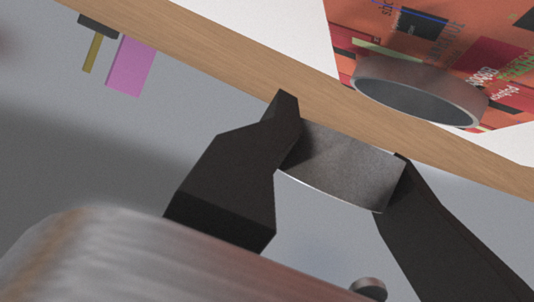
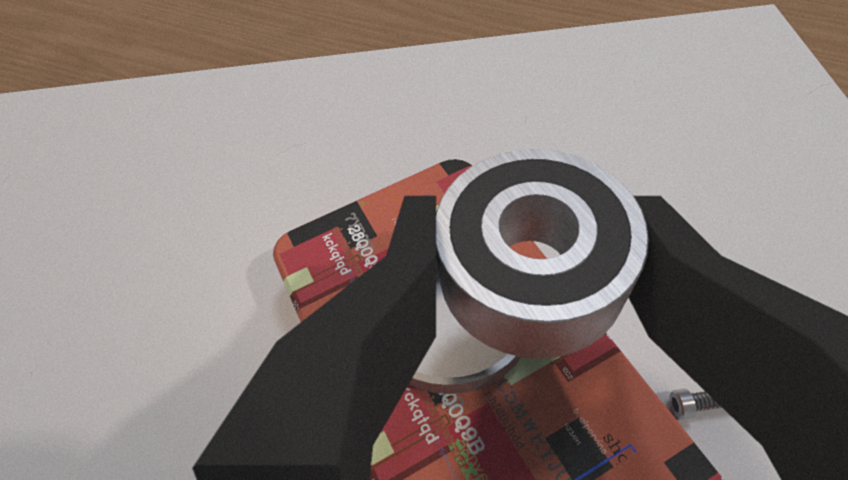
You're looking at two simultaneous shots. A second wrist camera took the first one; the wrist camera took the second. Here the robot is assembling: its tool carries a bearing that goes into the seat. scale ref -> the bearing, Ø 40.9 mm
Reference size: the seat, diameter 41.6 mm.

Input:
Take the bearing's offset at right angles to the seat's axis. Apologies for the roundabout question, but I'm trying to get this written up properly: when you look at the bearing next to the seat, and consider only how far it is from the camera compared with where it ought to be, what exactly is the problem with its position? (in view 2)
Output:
It's too close to the camera
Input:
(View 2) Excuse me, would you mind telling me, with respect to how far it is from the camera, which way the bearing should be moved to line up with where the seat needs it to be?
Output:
Farther from the camera
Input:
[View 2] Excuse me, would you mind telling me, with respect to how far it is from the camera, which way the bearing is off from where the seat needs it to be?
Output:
Too near the camera
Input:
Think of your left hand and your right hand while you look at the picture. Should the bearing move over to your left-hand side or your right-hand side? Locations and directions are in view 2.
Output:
It should move over to the left-hand side.
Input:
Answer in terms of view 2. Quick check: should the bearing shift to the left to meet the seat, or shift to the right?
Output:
It should shift to the left.
